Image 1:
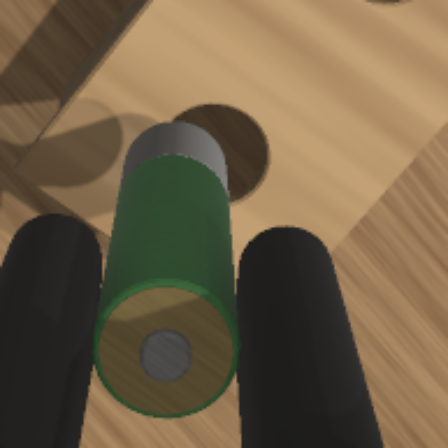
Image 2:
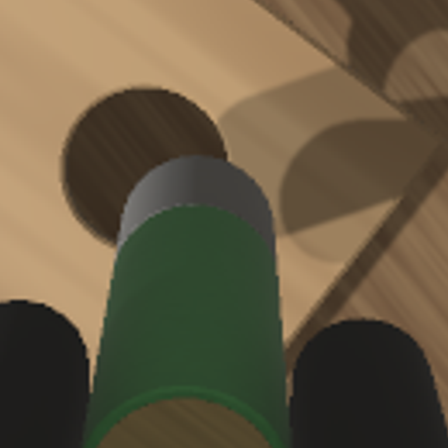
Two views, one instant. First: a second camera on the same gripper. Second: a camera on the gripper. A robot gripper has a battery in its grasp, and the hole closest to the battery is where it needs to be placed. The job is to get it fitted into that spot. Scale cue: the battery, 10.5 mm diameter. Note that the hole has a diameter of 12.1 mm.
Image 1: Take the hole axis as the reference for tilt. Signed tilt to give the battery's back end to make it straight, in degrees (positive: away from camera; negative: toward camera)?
+8°
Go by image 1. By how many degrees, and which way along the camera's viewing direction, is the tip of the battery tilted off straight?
8° away from the camera
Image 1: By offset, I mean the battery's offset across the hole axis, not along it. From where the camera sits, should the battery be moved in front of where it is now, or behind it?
behind
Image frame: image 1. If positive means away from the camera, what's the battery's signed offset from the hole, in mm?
-3 mm
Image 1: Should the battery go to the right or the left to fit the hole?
It should go to the right.
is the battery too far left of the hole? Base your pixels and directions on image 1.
yes
